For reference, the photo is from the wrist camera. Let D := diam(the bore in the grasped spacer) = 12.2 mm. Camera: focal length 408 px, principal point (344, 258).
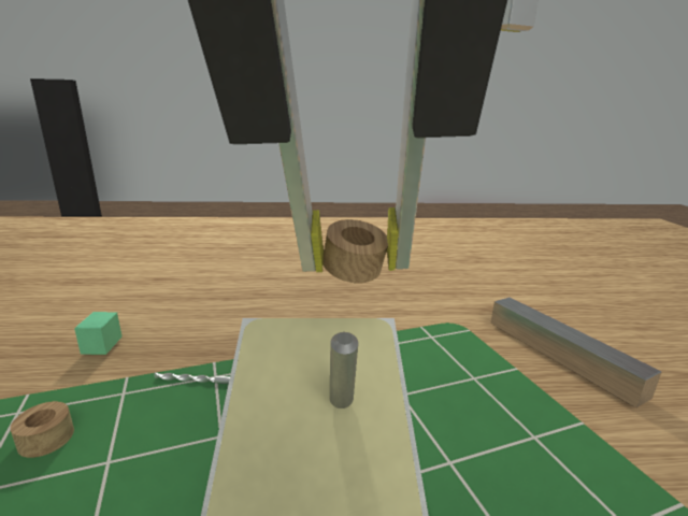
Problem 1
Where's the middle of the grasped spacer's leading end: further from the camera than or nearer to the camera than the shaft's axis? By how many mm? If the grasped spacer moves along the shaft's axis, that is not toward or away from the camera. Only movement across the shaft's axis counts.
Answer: further, 34 mm
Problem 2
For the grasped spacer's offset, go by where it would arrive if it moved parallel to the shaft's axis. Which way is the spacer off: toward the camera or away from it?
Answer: Away from the camera, 34 mm.
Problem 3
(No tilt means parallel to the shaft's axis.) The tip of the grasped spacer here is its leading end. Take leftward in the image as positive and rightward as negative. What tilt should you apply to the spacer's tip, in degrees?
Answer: -7.4°
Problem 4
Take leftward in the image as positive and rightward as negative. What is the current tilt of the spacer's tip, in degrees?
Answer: 7.4°
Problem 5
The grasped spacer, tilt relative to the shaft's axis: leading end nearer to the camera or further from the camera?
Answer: nearer
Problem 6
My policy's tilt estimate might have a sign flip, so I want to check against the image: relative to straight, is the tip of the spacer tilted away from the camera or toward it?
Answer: The tip is tilted toward the camera.
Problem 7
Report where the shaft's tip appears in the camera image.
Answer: (344, 338)
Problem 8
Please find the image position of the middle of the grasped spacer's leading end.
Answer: (351, 264)
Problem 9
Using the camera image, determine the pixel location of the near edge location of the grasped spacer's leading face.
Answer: (350, 283)
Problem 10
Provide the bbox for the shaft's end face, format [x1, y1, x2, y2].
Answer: [336, 332, 352, 344]
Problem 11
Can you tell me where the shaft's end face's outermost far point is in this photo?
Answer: (345, 332)
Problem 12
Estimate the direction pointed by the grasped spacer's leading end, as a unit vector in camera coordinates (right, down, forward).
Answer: [-0.17, 0.80, 0.57]
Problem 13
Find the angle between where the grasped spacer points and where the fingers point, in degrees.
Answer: 18.3°
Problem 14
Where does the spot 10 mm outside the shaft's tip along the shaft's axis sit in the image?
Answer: (345, 316)
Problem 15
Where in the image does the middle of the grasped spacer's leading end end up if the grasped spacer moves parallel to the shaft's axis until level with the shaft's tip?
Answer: (351, 268)
